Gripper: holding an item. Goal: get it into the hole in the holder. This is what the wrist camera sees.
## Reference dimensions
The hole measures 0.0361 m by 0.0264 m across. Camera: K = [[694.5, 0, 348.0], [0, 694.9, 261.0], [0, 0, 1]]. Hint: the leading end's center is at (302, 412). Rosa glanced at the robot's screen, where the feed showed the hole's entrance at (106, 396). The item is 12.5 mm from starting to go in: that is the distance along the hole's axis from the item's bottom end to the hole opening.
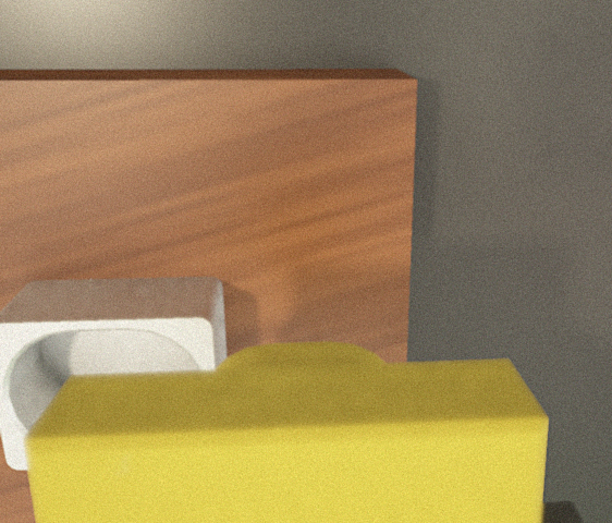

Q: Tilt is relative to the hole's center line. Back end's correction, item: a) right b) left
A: a

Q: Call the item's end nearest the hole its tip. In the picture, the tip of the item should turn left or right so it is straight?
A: left

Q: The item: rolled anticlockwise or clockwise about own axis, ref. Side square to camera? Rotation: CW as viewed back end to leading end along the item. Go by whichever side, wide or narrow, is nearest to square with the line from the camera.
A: anticlockwise
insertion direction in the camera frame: [-0.08, -0.34, 0.94]
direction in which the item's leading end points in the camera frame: [-0.06, -0.28, 0.96]
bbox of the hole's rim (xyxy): [7, 332, 203, 456]
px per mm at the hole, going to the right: 5.5
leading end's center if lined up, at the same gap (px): (88, 434)
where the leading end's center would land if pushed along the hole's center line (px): (301, 376)

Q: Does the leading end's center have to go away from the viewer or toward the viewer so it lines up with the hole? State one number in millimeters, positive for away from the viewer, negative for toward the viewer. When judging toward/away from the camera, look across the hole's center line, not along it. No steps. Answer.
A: 11.9

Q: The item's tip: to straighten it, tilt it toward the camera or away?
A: Toward, by 3°.

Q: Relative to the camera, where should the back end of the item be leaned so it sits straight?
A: Away from the camera
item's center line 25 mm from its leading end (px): (301, 499)

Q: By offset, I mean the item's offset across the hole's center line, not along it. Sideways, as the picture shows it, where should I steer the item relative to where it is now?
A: Further left

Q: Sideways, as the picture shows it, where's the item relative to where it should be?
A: Too far right

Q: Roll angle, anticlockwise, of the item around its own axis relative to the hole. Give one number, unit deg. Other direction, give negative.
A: 1
